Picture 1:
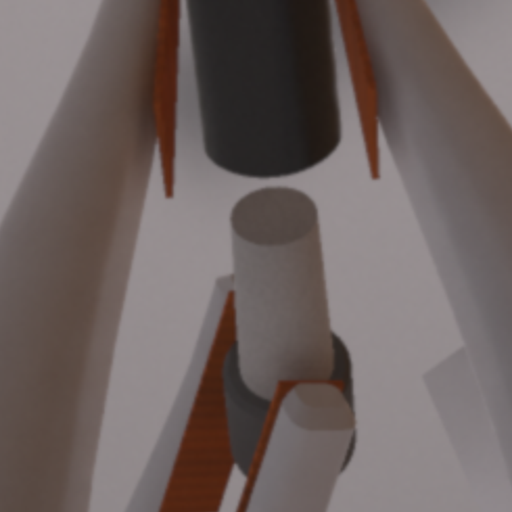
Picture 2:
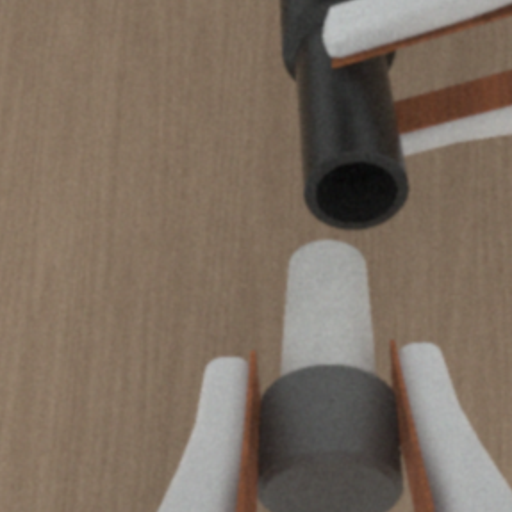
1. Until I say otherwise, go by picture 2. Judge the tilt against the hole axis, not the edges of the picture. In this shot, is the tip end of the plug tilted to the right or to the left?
It's tilted to the right.
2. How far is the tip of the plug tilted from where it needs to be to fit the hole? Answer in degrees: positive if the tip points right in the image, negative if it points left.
+3°
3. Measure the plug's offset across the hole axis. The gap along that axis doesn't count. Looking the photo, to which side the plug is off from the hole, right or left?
Left
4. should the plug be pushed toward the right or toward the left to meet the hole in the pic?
toward the right
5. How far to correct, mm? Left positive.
-6.7 mm
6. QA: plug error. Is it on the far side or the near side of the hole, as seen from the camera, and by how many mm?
Far side, 0.9 mm
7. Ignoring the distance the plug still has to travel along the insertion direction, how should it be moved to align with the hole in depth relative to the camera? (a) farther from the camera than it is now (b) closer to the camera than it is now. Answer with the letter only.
b
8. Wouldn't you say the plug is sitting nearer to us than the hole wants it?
No
